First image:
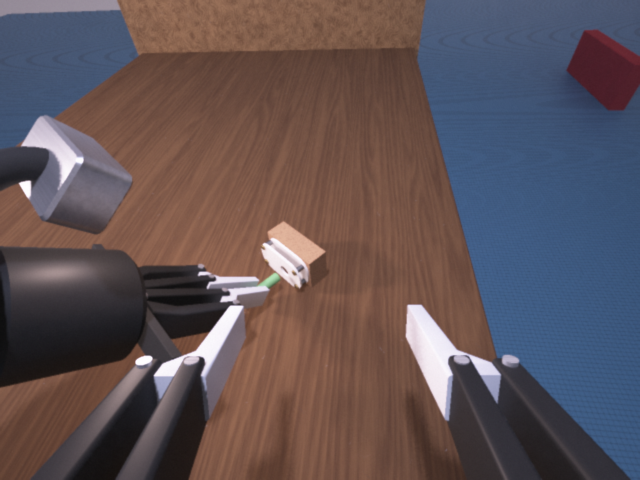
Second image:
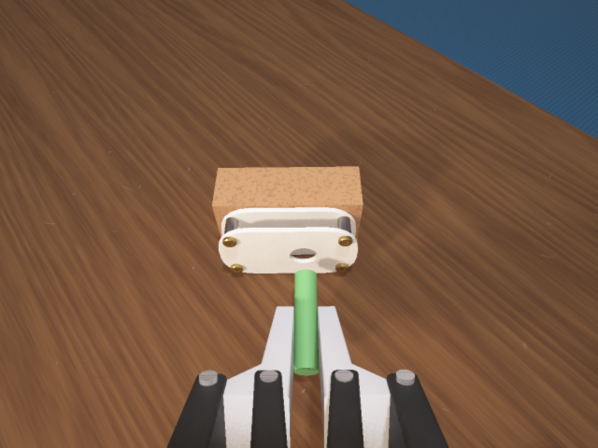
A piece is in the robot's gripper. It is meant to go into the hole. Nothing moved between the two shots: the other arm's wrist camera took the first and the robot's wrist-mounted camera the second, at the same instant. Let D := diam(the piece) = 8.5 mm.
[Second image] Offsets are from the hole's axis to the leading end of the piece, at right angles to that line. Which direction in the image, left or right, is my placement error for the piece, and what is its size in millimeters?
Right, 1 mm
